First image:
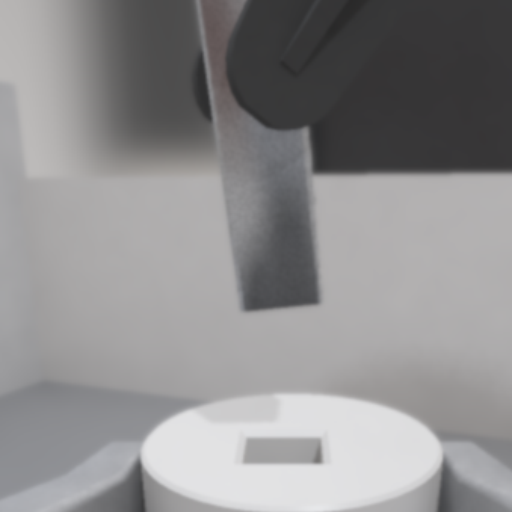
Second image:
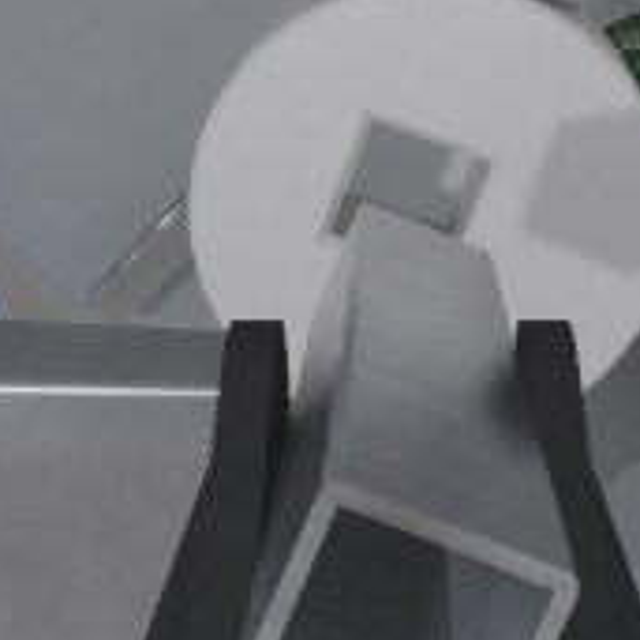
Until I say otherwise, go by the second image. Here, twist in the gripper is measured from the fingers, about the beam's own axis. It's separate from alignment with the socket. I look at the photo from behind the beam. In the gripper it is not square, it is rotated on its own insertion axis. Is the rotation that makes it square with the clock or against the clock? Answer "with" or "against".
against
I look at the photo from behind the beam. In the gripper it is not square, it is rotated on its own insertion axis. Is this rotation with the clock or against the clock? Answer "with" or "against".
with
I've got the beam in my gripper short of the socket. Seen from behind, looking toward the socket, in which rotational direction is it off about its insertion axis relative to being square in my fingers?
Clockwise
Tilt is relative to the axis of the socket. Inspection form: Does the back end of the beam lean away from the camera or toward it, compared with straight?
The back end leans 6° toward the camera.
